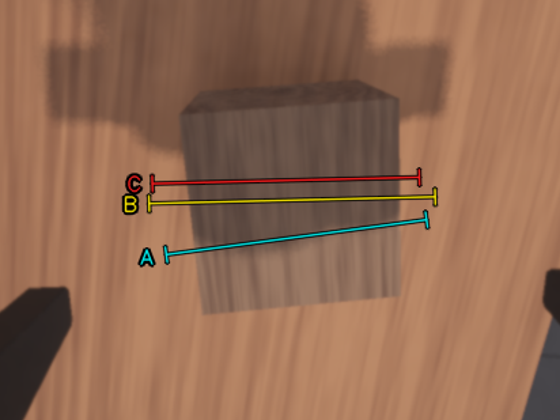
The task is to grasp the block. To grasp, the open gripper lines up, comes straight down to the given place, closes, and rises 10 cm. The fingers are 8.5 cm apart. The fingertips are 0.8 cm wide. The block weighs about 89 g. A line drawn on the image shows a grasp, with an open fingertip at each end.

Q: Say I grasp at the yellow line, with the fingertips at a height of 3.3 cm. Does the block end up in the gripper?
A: Yes
